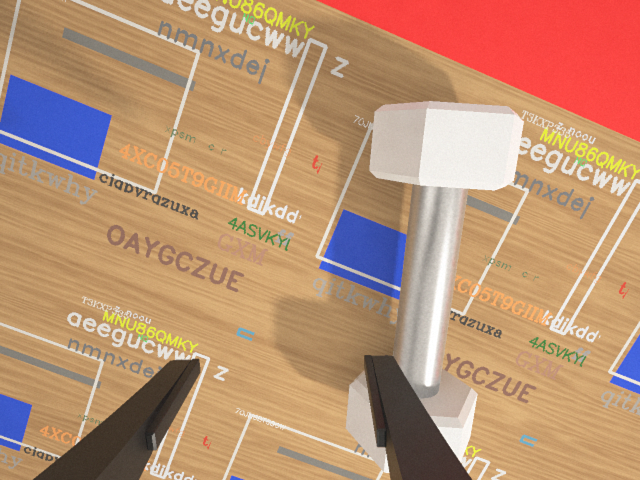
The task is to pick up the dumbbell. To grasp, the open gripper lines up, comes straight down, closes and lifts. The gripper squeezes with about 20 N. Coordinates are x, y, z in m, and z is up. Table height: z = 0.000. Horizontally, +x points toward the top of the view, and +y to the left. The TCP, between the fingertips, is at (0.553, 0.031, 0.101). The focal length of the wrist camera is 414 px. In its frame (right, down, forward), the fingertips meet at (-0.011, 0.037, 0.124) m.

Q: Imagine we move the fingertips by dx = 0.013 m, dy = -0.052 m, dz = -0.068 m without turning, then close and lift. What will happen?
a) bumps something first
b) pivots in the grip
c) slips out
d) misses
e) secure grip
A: c
